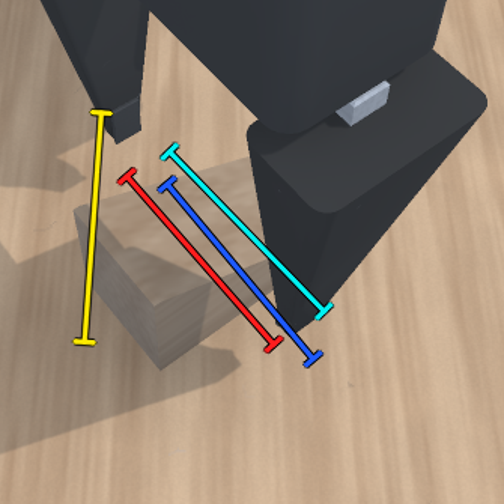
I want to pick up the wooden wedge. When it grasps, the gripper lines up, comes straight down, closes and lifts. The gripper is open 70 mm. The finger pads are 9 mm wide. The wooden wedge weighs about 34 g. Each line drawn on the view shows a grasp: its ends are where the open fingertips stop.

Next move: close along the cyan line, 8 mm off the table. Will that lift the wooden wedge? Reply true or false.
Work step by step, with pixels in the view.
Open fingertips: (169, 151) and (323, 311)
Way in: clear.
The fingers overlap it by 12 mm from their tips.
Width at the pads: 34 mm
Once gripped, the pads press on it head-on.
Weight: about 34 g
Center of mass: (200, 249), 16 mm horizontally from the middle of where it's gripped
The pads can hold that.
Answer: true
